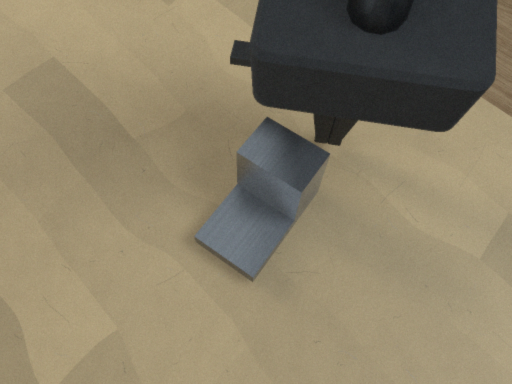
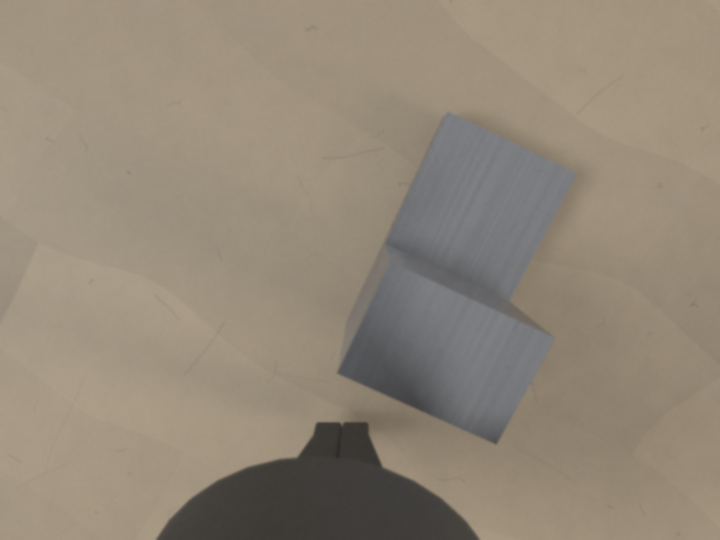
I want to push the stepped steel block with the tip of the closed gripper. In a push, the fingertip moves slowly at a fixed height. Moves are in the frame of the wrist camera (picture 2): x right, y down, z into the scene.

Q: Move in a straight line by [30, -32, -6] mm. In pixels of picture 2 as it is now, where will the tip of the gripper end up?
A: [438, 338]

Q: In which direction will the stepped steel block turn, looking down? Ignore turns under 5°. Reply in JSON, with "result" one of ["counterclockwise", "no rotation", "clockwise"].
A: {"result": "counterclockwise"}

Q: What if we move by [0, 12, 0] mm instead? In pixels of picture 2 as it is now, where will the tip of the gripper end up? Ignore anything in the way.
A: [342, 472]

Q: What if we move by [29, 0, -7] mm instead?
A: [436, 443]
